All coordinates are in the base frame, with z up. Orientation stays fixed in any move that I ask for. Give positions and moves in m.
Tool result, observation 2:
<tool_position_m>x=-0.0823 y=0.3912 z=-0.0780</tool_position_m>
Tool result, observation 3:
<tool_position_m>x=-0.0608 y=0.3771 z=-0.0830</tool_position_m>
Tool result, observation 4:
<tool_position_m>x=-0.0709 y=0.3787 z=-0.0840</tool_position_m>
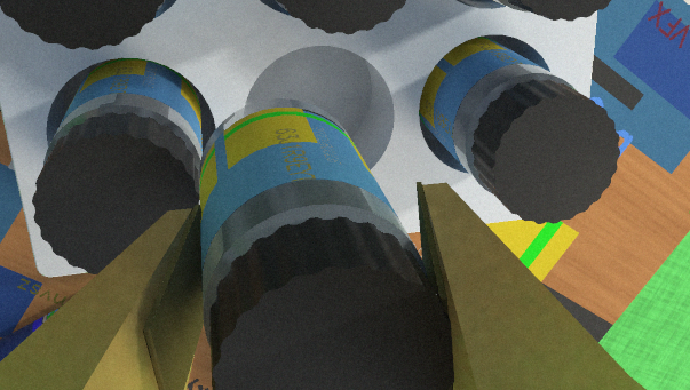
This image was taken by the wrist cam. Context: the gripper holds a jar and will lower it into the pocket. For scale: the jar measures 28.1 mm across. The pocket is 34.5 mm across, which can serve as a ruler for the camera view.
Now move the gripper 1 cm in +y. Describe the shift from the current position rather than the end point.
x=0.0000 y=0.0100 z=0.0000

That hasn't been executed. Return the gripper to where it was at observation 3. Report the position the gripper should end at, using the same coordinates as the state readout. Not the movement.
x=-0.0608 y=0.3771 z=-0.0830
